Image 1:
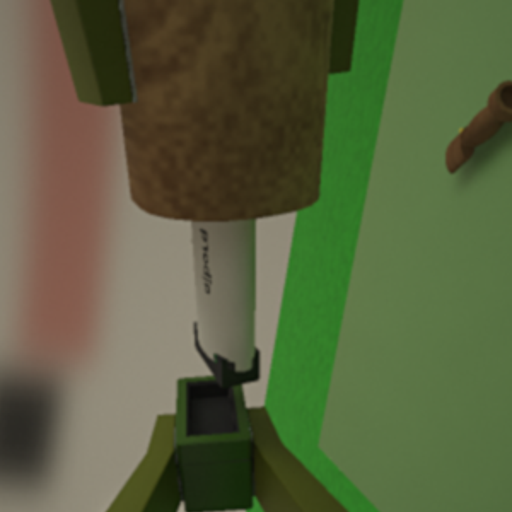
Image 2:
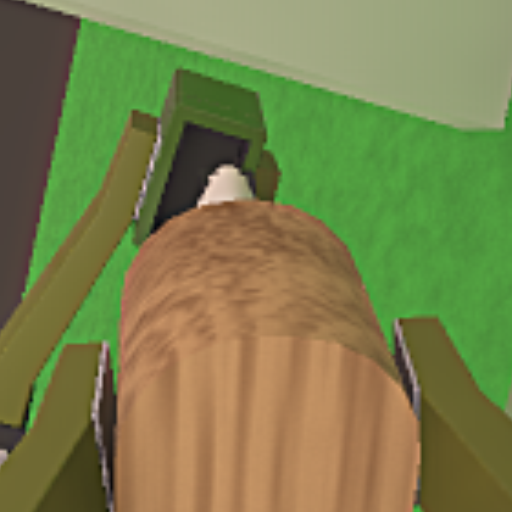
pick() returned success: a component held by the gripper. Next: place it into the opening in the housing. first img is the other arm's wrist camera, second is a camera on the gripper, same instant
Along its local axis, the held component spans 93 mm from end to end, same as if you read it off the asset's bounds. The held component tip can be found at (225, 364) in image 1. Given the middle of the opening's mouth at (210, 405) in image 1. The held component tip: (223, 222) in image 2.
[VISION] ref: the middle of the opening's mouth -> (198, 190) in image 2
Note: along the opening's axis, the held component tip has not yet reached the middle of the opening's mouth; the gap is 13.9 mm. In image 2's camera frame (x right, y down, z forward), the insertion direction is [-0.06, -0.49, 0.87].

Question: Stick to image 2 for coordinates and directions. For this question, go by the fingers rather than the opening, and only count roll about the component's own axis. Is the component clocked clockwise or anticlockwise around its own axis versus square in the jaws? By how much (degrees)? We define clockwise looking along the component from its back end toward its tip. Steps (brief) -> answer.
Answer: Across its tip, its midline runs from (199, 221) to (248, 222)
Square in the fingers, that would run from (199, 224) to (248, 219)
So it's rolled about 7° clockwise
Answer: clockwise, 7°
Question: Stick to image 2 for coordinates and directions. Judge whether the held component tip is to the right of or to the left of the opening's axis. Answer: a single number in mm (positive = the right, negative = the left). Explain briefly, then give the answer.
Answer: Tip at (223, 222), opening at (198, 190)
Gap along the axis ≈ 13.9 mm
Pushed straight in, it lands at (221, 196)
Its miss has a component of 22.0 px to the right
Scale that way ≈ 4.5 px/mm
Offset = 22.0 / 4.5 = 4.9 mm
Answer: 4.9
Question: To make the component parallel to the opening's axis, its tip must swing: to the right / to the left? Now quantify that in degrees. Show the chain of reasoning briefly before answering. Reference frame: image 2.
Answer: Tip at (223, 222)
50 mm back along its center line: (242, 338)
If it were straight, that would be at (234, 339)
The difference has a component of 8.3 px to the right
At about 5.8 px/mm, that's 8.3 / 5.8 = 1.4 mm
Its back end leans asin(1.4 / 50) = 2° that way, so its tip points to the left
Answer: right, 2°
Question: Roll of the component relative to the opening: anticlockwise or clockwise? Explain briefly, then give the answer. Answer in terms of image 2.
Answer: Across its tip, its midline runs from (199, 221) to (248, 222)
Matched to the opening, that would run from (200, 215) to (246, 228)
So it's rolled about 16° anticlockwise
Answer: anticlockwise
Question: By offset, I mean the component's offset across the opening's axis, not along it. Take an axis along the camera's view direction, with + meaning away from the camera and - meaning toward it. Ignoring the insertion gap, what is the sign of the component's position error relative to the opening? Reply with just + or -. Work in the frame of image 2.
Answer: +
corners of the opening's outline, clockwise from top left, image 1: (188, 383), (228, 380), (235, 430), (189, 434)
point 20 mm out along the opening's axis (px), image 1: (206, 348)
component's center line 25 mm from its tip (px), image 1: (223, 283)
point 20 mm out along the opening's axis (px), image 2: (200, 226)
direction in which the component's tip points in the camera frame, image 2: [-0.09, -0.48, 0.87]
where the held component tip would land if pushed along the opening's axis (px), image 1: (227, 404)
